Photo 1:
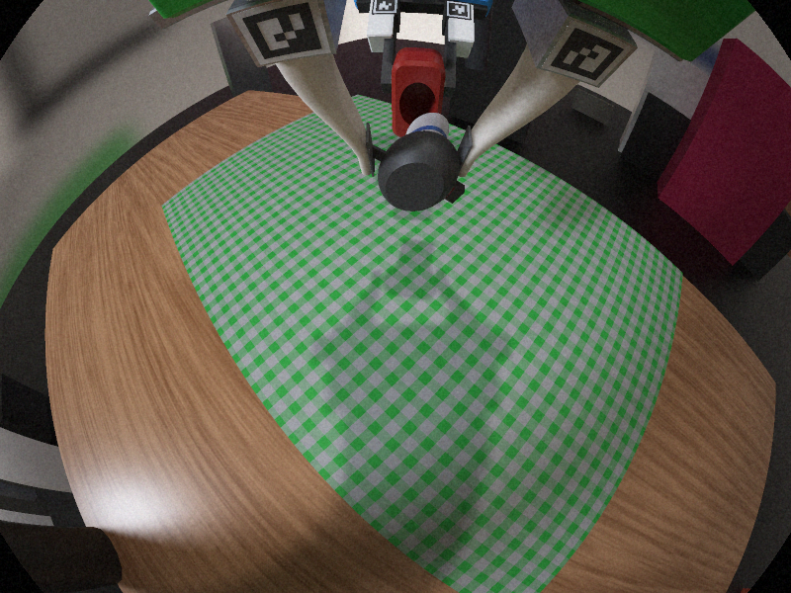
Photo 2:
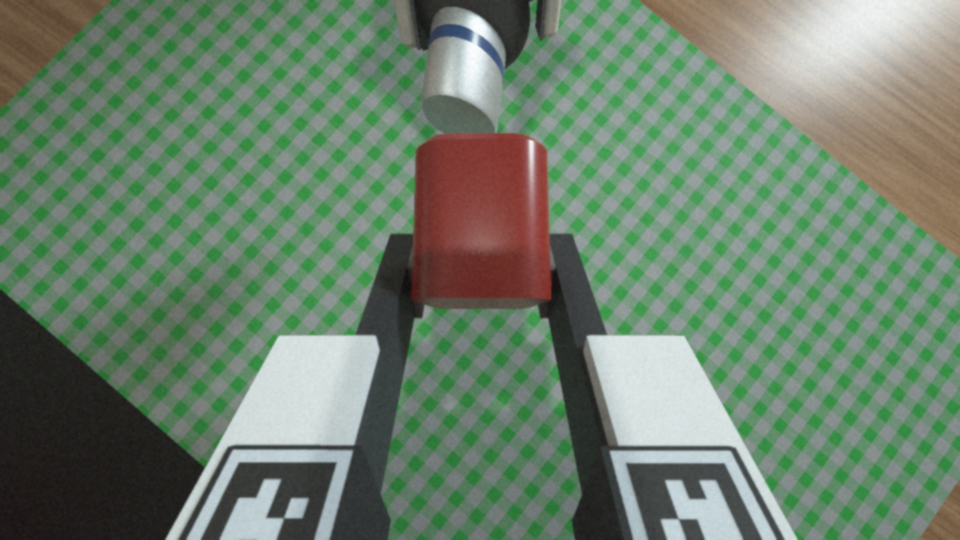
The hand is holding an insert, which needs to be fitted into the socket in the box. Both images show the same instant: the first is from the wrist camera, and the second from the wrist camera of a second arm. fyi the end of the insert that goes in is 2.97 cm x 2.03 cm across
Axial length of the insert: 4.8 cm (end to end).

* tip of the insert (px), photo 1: (427, 133)
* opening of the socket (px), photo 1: (417, 105)
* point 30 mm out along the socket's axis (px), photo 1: (416, 130)
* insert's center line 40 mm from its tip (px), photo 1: (416, 176)
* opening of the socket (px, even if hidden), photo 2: (479, 179)
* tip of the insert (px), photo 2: (460, 122)
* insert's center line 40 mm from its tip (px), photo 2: (475, 3)
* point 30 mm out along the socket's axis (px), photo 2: (479, 79)
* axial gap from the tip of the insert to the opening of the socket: 20.7 mm
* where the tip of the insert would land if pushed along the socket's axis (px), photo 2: (459, 188)
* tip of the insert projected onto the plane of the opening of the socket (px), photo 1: (427, 116)
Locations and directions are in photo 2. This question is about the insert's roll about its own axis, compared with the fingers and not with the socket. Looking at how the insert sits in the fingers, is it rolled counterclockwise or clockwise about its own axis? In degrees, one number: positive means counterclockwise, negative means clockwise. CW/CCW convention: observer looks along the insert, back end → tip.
-27
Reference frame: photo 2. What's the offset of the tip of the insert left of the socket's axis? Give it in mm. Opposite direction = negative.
5.7
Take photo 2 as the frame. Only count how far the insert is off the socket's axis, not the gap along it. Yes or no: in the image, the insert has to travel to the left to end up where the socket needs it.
No
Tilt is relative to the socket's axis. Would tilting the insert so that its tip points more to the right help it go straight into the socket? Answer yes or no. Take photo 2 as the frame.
yes
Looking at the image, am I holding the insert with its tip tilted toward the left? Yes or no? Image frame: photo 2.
Yes
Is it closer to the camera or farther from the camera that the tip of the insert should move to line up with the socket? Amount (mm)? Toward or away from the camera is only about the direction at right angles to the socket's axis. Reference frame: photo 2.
closer, 6.9 mm
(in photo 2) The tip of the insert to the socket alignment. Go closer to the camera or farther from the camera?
closer
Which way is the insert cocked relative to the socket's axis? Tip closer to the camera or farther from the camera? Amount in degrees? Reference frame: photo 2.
farther, 1 degree
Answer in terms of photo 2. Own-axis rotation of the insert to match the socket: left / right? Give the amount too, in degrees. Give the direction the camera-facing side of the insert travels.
right, 27 degrees
